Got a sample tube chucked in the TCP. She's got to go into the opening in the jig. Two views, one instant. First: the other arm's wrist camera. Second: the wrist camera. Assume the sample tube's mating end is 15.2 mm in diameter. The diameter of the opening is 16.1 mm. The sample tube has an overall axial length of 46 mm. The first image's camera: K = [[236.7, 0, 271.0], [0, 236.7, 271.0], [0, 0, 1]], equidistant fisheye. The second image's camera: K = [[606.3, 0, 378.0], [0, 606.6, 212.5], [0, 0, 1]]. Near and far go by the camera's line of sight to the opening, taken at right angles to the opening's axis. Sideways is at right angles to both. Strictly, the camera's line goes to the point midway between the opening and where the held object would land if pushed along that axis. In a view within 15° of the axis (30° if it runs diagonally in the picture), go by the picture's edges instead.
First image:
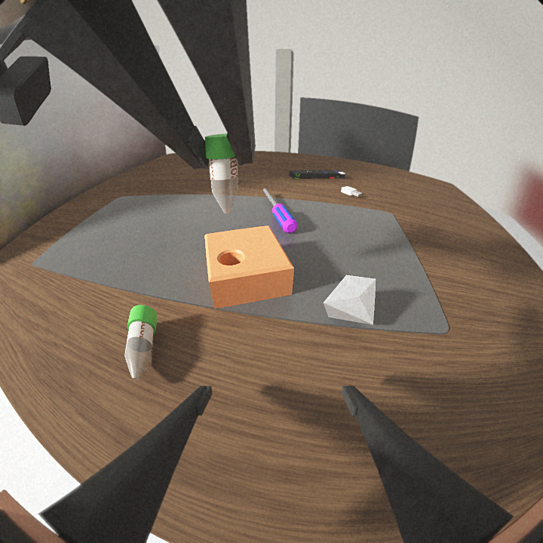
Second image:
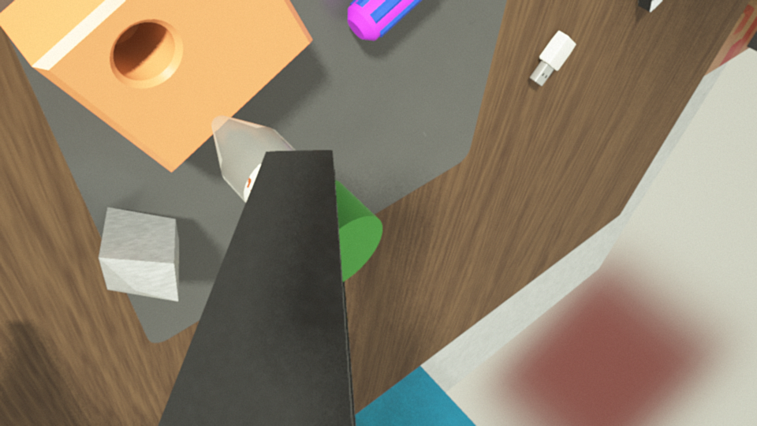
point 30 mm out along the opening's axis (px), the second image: (209, 119)
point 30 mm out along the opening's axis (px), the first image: (226, 216)
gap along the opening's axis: 32.2 mm
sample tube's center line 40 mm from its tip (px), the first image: (222, 146)
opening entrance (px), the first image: (230, 257)
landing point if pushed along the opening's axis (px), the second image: (151, 52)
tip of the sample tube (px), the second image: (219, 122)
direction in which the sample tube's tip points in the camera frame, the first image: [-0.01, 0.78, 0.62]
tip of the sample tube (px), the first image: (226, 212)
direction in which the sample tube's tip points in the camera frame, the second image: [-0.64, -0.61, 0.46]
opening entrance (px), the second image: (147, 55)
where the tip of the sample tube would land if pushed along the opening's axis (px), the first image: (231, 256)
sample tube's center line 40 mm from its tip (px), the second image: (326, 233)
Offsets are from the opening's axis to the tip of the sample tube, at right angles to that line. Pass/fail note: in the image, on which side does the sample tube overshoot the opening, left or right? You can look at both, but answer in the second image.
Right
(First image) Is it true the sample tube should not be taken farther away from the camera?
Yes
